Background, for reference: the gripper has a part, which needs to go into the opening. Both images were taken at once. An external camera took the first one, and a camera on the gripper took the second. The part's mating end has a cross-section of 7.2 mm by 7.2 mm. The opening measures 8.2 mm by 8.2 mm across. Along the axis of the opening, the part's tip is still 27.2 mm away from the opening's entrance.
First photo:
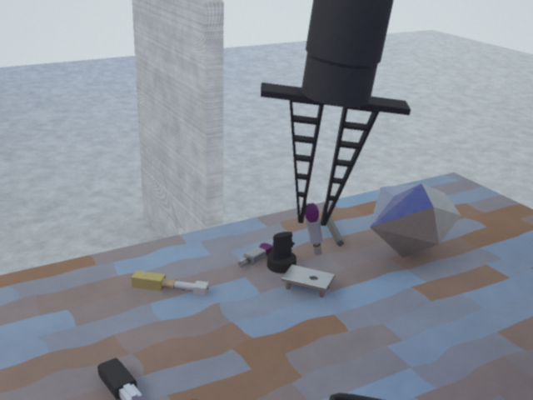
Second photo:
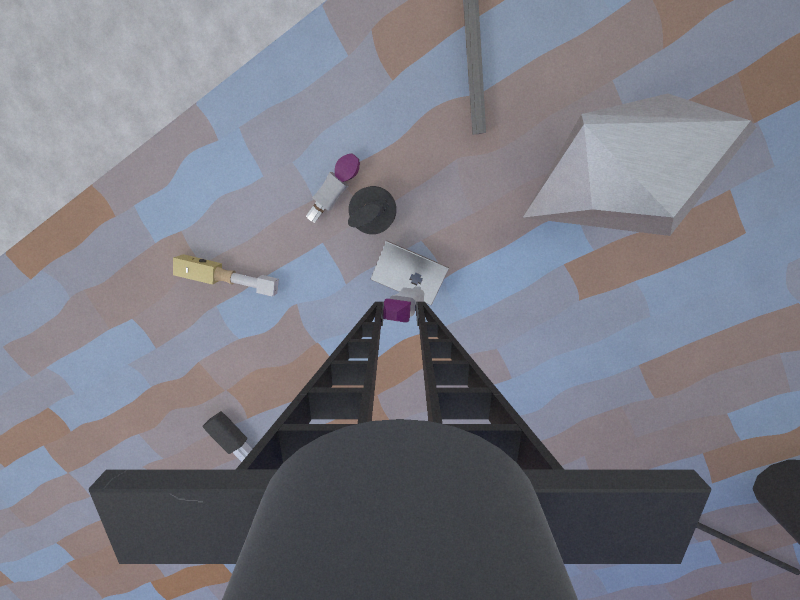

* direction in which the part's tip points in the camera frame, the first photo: [0.17, 0.93, 0.33]
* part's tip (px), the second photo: (417, 292)
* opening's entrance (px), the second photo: (416, 279)
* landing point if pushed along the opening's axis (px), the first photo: (316, 278)
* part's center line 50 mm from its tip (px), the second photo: (392, 314)
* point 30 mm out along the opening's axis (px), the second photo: (413, 293)
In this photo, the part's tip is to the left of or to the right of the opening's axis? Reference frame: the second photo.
right
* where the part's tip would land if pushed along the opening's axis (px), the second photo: (420, 279)
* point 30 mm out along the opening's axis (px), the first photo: (315, 251)
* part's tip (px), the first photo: (318, 253)
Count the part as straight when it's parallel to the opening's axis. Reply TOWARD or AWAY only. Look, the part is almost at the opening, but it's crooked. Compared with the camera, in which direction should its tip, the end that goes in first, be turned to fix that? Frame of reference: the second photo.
TOWARD
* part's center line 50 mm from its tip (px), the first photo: (310, 205)
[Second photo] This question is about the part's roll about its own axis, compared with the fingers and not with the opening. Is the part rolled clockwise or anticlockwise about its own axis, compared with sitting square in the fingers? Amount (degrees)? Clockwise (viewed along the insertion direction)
clockwise, 4 degrees
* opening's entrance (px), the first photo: (313, 277)
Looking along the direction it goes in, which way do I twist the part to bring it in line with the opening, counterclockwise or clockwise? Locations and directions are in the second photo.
Twist it 20° clockwise.
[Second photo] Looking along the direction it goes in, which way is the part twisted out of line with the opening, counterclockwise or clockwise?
It's twisted 20° counterclockwise out of line.
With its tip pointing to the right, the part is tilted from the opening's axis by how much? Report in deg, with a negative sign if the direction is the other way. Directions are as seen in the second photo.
12
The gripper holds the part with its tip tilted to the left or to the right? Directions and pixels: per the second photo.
The tip is tilted to the right.
